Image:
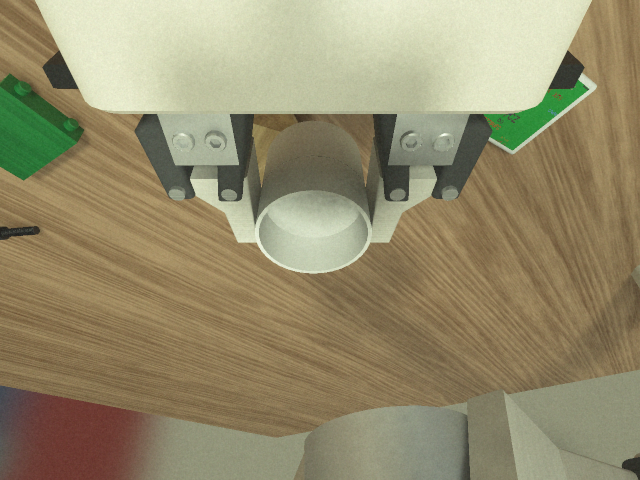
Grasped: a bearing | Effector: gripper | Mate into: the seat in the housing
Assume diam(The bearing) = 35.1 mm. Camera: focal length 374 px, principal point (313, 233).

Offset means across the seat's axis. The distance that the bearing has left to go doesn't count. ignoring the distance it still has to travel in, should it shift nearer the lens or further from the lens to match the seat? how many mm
further from the lens, 2 mm

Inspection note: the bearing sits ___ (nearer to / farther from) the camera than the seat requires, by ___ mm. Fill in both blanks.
Nearer to, 2 mm

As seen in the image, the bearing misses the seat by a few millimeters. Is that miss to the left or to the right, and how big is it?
To the right, 16 mm

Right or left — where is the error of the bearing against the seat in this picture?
Right

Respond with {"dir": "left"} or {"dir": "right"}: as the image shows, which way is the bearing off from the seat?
{"dir": "right"}

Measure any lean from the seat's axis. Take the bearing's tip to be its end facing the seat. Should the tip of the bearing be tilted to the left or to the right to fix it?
The tip should be tilted to the right.
